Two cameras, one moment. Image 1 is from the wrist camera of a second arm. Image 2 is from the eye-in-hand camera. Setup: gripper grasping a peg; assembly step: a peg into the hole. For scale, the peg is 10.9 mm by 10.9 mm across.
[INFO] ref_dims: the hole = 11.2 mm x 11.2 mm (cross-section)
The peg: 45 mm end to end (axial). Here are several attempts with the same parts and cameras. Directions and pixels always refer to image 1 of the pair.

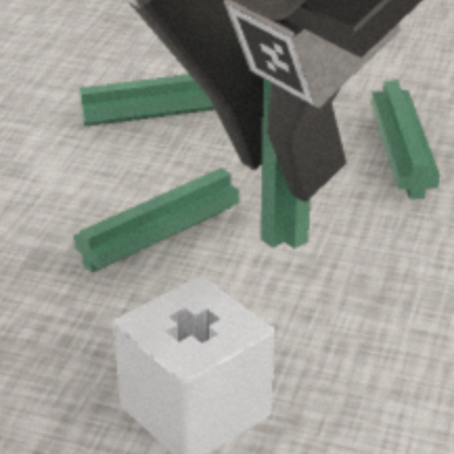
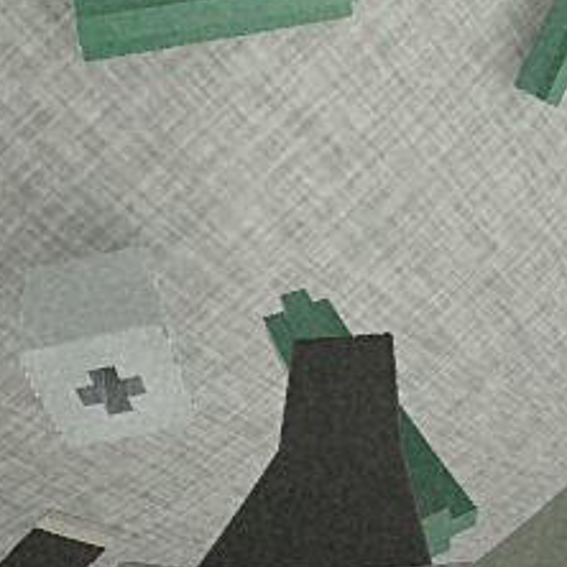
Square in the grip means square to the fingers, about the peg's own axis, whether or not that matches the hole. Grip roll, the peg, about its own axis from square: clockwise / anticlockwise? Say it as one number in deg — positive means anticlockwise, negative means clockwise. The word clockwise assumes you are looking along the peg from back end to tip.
0.0

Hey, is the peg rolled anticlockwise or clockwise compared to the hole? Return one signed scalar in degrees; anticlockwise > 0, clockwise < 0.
0.0

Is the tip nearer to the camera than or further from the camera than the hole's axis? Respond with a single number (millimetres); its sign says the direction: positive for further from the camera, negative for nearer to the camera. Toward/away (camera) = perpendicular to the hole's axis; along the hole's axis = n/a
27.8

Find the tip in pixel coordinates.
(284, 234)

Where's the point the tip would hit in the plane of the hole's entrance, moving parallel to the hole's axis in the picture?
(284, 245)

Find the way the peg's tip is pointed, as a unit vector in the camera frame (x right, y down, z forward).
[0.03, 0.75, 0.66]

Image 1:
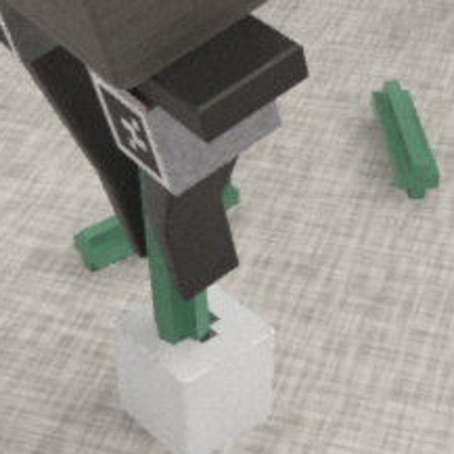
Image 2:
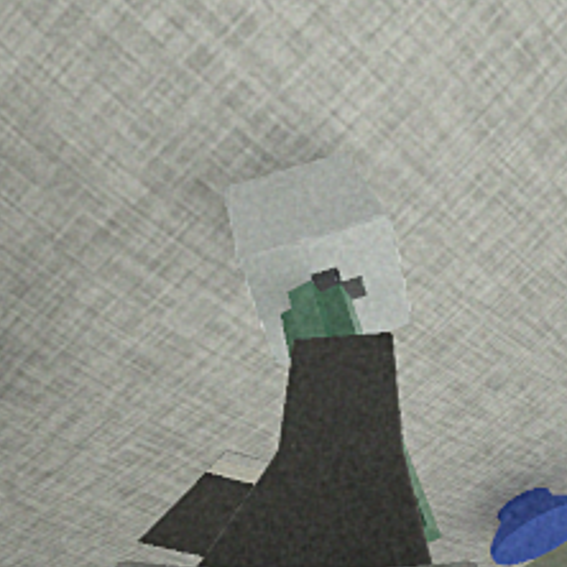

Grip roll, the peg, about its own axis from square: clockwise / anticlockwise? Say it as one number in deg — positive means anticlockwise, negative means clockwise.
22.0

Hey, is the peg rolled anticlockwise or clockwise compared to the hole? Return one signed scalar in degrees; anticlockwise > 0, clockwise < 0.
16.4

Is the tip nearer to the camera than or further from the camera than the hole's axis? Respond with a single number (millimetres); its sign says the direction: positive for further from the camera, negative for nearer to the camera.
-1.8

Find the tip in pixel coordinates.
(181, 325)

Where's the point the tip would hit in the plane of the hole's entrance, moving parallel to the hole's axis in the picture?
(182, 331)

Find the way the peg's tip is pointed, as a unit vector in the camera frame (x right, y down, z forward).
[0.06, 0.71, 0.70]

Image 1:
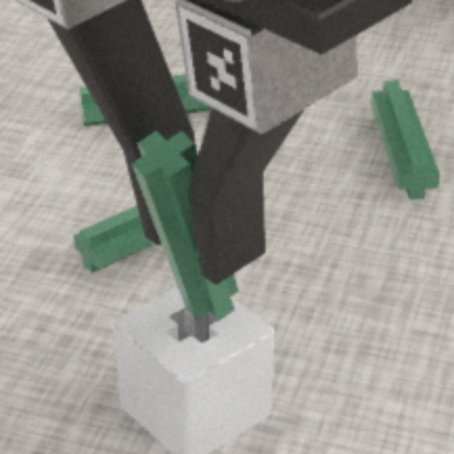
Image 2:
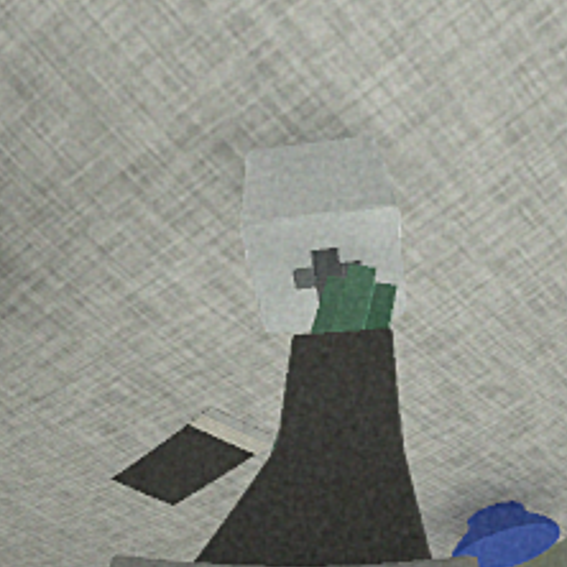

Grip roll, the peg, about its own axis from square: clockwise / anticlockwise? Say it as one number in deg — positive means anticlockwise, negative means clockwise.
-8.5

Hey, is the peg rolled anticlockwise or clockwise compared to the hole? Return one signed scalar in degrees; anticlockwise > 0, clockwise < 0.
-6.9

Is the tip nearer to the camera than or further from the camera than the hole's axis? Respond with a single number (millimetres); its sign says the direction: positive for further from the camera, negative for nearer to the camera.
2.9

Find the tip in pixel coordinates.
(212, 299)

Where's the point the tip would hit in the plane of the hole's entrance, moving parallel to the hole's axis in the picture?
(212, 315)

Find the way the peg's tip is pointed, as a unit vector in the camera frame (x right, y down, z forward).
[0.22, 0.54, 0.81]

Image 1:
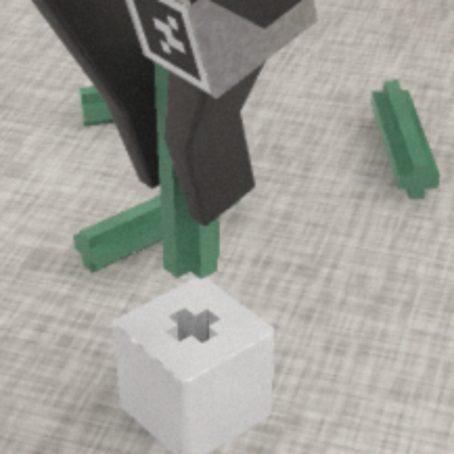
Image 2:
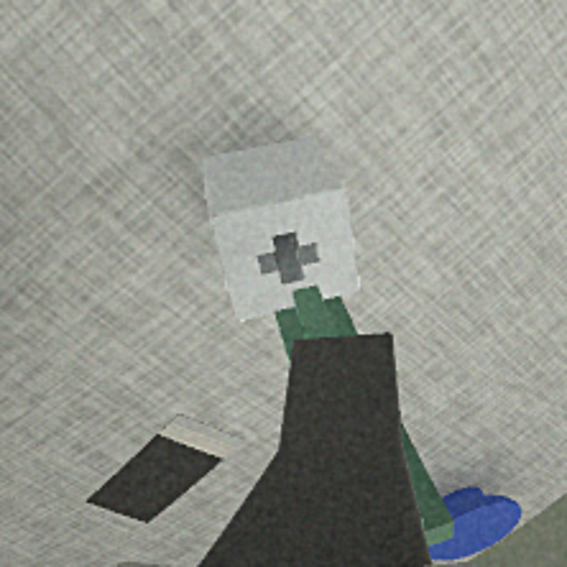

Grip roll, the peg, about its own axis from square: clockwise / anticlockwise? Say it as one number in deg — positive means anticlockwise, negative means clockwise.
0.0

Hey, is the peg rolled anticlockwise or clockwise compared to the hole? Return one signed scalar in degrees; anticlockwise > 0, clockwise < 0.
0.0

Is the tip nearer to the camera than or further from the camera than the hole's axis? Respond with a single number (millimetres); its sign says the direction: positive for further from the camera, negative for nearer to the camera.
0.0

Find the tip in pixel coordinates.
(191, 262)

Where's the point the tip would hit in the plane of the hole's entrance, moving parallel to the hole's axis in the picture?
(193, 325)

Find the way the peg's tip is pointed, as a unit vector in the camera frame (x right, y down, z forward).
[0.03, 0.75, 0.66]

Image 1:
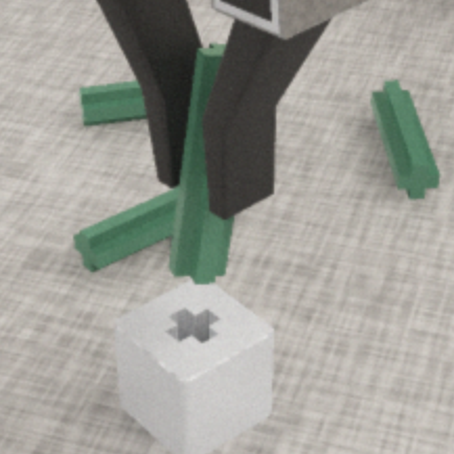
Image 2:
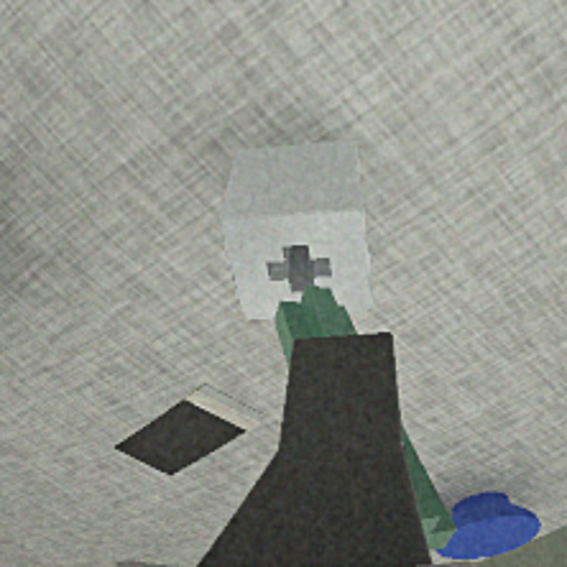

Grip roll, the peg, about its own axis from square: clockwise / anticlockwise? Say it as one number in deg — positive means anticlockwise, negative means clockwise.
-22.5

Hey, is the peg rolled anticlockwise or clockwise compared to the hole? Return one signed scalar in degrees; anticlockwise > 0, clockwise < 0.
-22.5

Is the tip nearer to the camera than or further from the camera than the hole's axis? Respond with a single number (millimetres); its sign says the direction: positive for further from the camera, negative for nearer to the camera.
2.1

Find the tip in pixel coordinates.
(196, 271)

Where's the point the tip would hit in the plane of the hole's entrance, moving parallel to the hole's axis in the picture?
(197, 318)

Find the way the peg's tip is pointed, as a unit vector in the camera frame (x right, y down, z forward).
[-0.12, 0.86, 0.49]

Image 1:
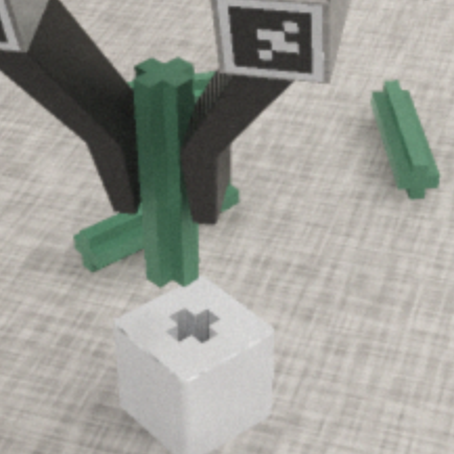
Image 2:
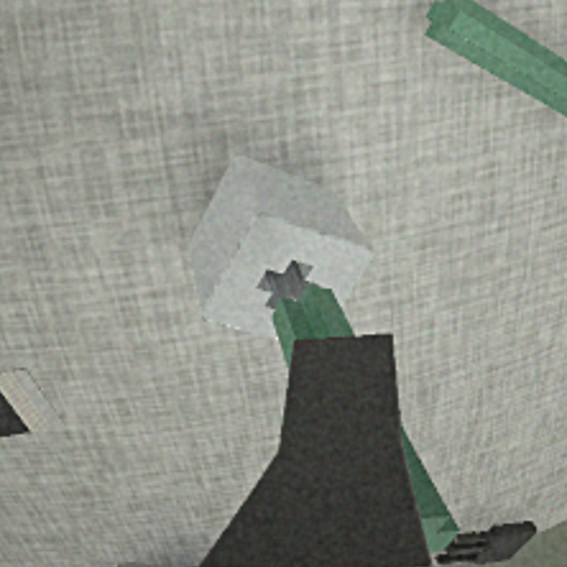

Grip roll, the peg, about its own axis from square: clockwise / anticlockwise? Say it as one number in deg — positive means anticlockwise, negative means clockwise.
-30.7

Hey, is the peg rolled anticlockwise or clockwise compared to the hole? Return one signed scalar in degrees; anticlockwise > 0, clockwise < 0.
5.3

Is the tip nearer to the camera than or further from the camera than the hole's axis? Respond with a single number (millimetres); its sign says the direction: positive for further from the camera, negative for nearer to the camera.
1.7

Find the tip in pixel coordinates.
(172, 271)

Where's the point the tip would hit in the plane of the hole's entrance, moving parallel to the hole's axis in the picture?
(174, 320)

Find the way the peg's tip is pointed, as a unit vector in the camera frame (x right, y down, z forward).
[0.04, 0.74, 0.67]
